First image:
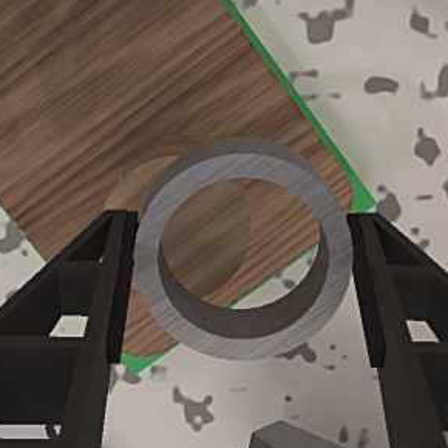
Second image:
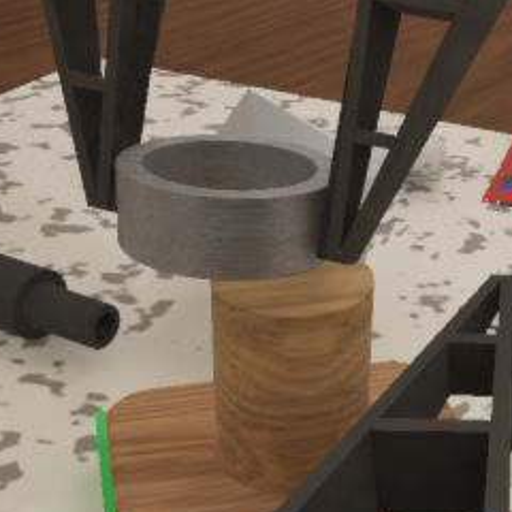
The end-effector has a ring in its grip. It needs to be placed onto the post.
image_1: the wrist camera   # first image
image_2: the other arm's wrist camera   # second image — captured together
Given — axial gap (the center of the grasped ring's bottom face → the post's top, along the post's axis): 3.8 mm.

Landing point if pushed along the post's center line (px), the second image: [230, 263]
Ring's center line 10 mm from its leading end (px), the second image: [231, 178]
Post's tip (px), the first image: [175, 230]
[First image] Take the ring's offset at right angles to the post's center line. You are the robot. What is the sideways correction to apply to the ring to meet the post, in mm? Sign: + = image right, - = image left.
-10.6 mm
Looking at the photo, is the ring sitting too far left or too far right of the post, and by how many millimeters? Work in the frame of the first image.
Too far right, 10.6 mm
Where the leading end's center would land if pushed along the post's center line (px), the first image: [239, 230]
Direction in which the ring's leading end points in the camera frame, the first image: [0.00, -0.30, 0.95]
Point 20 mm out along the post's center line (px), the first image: [169, 259]
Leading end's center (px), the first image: [240, 235]
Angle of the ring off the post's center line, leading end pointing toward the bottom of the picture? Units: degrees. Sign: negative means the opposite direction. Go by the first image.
-5
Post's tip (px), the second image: [293, 277]
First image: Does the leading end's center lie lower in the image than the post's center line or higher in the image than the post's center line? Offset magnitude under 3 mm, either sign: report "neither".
neither
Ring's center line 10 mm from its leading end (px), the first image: [242, 255]
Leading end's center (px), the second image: [230, 241]
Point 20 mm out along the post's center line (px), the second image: [294, 155]
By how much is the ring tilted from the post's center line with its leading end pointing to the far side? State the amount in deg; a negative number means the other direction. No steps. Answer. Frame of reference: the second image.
-5
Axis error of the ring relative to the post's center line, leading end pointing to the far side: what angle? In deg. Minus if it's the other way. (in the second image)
-5
